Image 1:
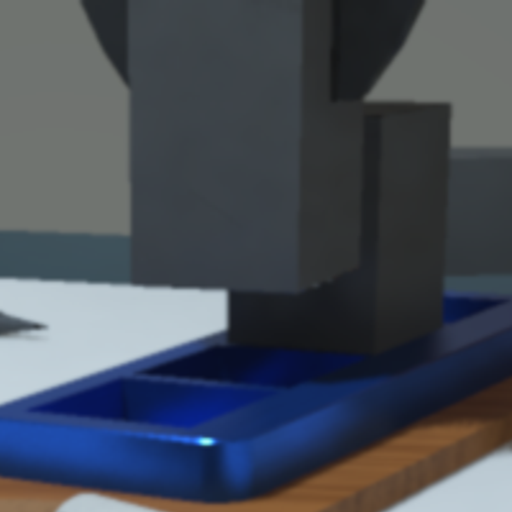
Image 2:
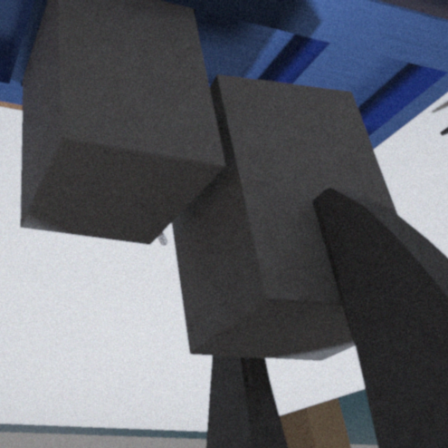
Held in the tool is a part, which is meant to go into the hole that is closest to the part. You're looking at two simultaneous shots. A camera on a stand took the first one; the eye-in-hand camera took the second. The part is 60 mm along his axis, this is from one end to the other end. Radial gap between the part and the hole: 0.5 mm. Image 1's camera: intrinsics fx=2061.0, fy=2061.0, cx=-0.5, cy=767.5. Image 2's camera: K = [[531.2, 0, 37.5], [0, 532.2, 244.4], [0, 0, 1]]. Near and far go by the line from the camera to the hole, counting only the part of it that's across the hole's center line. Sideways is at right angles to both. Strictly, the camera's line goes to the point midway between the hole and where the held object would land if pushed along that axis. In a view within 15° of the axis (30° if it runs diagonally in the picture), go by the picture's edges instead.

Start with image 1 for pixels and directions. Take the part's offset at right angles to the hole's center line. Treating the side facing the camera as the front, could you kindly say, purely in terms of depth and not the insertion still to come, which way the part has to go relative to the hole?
Toward the back
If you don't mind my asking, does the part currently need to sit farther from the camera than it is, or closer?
farther
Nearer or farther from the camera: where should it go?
farther
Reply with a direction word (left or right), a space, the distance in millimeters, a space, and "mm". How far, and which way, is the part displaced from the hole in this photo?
left 1.0 mm
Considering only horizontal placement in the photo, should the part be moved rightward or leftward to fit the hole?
It should be moved rightward.
